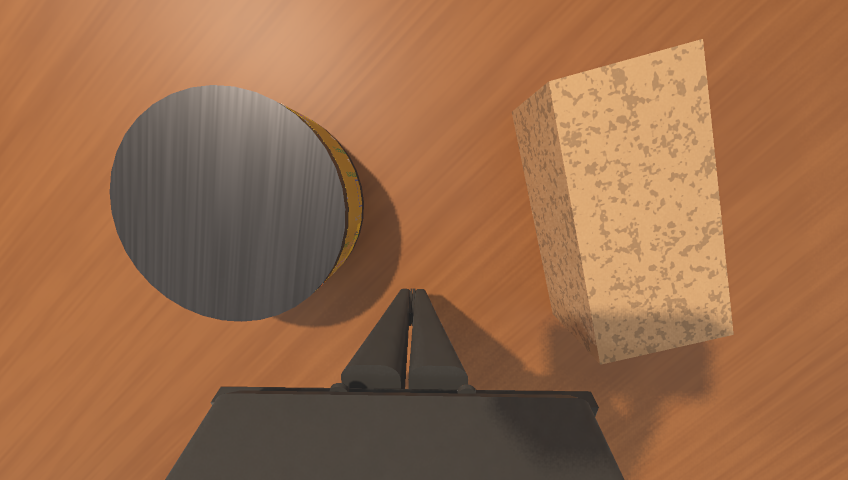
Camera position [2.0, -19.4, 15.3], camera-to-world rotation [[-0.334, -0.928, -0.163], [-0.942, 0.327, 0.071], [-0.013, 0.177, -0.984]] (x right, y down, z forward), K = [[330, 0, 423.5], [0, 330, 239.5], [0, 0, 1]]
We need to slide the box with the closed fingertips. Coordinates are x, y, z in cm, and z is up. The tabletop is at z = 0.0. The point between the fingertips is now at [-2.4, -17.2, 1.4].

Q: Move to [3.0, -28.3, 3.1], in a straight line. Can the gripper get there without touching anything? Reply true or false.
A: false

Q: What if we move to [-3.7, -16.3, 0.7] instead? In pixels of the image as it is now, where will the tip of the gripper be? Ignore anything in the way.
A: [405, 320]

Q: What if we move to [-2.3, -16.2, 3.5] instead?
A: [383, 319]
